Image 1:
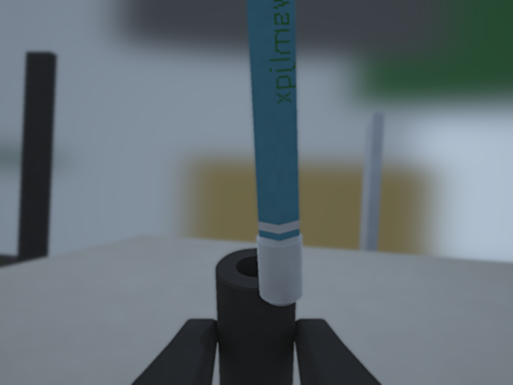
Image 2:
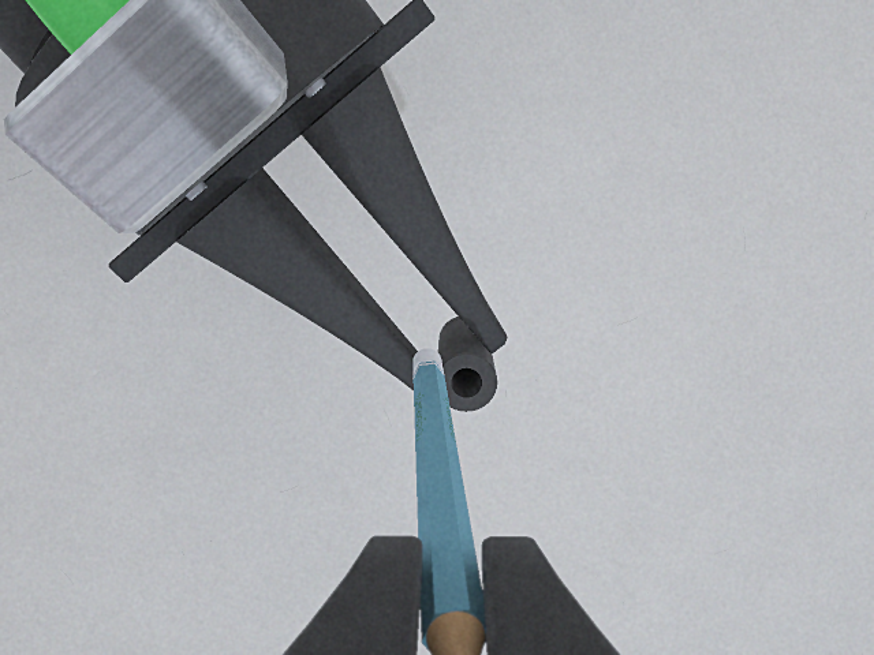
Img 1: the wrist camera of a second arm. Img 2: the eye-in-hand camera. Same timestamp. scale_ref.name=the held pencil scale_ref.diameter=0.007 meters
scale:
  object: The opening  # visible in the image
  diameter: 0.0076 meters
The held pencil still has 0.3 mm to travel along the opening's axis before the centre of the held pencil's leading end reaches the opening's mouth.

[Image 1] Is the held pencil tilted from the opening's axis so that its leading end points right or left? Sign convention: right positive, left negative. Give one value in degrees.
3
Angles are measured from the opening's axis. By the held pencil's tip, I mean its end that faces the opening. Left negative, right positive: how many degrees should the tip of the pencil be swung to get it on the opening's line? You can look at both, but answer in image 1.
-3°
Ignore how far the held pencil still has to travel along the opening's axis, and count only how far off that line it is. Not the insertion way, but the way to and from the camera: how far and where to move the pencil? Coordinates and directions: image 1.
10.2 mm farther from the camera
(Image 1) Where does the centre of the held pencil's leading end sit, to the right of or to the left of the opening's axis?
Right
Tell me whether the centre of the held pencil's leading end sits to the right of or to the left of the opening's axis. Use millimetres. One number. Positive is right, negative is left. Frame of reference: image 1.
4.4
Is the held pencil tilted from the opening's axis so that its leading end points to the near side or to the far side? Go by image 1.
Near side
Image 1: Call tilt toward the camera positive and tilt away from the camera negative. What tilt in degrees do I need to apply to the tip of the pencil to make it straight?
-2°
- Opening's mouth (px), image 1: [256, 266]
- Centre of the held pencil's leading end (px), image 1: [281, 297]
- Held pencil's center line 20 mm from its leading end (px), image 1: [277, 178]
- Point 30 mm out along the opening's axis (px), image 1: [256, 102]
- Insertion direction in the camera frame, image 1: [0.00, 0.94, 0.35]
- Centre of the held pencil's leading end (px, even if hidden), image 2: [427, 361]
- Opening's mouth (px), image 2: [466, 382]
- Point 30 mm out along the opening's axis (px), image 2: [469, 426]
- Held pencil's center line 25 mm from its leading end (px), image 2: [430, 392]
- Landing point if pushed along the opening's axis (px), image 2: [427, 360]
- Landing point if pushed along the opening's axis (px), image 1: [281, 298]
